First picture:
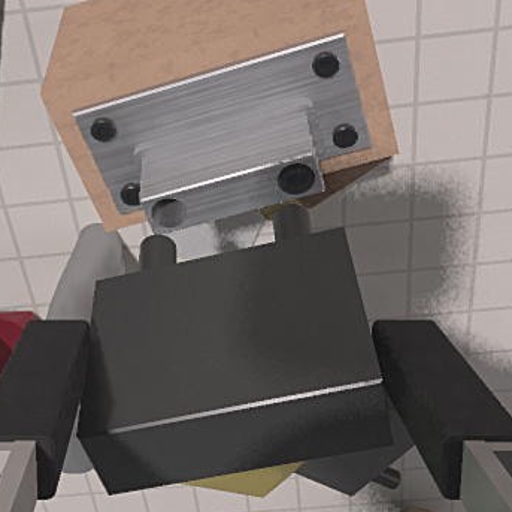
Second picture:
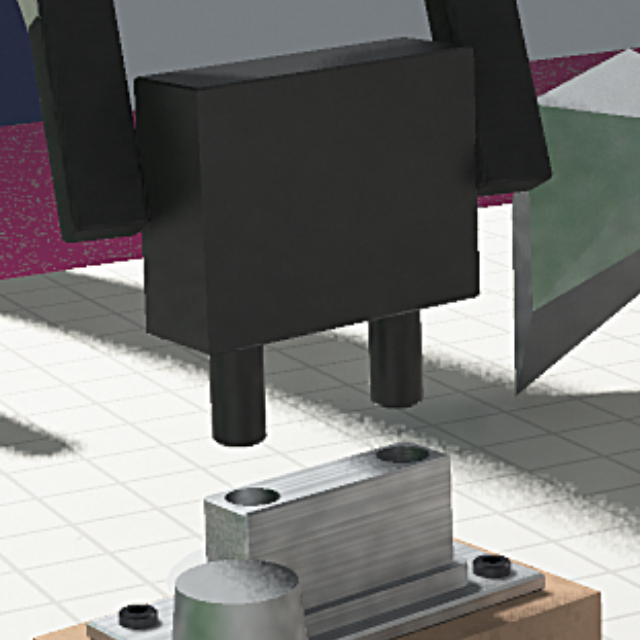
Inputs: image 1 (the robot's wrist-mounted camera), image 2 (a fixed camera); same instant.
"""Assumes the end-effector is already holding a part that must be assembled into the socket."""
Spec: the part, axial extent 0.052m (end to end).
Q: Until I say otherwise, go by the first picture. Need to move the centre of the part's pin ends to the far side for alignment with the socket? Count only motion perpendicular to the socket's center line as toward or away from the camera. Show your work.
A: The first picture: leading end at (223, 232), socket at (231, 196)
The second picture: leading end at (320, 421), socket at (329, 475)
Let g be the gap along the axis, d the offset away from the first picture's camera, and s the offset to the right in the first picture
s ≈ -2.2 mm
In the first picture it looks 7.1 mm out along the axis: 0.59 g + 0.81 d + 0.01 s = 7.1
In the second picture it looks 7.7 mm out along the axis: 0.95 g - 0.28 d + 0.14 s = 7.7
Solving: g = 9.1 mm, d = 2.2 mm
Answer: no
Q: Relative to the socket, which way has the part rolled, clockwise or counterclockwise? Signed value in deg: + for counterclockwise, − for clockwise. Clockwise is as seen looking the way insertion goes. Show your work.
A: Across its leading end, its midline runs from (141, 250) to (309, 213)
Matched to the socket, that would run from (142, 253) to (308, 210)
So it's rolled about 3° clockwise
Answer: -3
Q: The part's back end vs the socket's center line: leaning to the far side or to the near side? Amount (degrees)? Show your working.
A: If it were straight, the part would be seen about 38° from end-on
It's seen about 38° from end-on
Its back end leans 38 - 38 = 0°
Answer: 0°
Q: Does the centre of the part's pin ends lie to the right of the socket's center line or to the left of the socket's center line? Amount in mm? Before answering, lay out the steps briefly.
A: Leading end at (223, 232), socket at (231, 196)
Gap along the axis ≈ 9.1 mm
Pushed straight in, it lands at (222, 205)
Its miss has a component of 10.4 px left
Scale that way ≈ 4.72 px/mm
Offset = 10.4 / 4.72 = 2.2 mm
Answer: left, 2.2 mm
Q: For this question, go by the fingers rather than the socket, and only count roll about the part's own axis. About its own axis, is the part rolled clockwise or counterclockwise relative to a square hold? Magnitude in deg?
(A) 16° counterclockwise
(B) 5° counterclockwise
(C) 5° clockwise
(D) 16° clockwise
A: A
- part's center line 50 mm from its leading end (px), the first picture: (236, 432)
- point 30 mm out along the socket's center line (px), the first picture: (239, 293)
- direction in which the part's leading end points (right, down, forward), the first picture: [0.00, -0.57, 0.82]
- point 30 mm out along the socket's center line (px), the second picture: (321, 272)
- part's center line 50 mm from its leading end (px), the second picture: (306, 74)
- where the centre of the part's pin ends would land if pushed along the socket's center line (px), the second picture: (322, 481)
